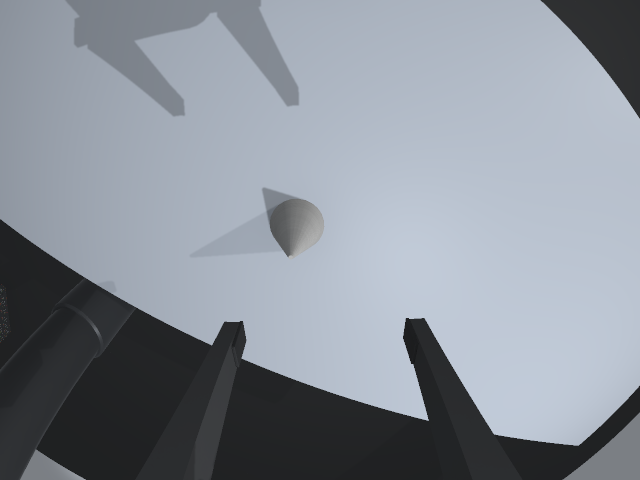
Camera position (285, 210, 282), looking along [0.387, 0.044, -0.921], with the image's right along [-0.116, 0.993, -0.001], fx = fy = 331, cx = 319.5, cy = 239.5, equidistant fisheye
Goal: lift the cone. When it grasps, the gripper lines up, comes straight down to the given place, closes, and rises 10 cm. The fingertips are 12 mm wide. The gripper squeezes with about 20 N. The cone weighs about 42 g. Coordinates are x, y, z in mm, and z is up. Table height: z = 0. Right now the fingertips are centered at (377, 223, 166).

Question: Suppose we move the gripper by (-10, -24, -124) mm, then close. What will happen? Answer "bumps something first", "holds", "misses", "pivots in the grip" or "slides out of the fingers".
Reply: misses

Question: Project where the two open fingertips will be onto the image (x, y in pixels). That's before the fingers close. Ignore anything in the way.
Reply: (247, 216) and (340, 214)

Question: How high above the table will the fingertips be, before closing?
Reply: 42 mm
